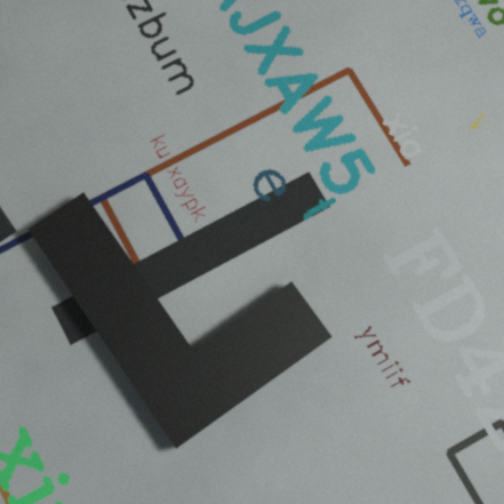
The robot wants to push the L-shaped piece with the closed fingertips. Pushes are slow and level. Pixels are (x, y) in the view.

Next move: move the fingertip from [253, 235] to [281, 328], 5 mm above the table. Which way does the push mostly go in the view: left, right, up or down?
down

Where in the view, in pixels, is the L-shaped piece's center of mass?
[170, 326]

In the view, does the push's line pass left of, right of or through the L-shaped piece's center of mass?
Right of it

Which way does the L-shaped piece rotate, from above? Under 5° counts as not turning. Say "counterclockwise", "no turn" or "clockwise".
clockwise
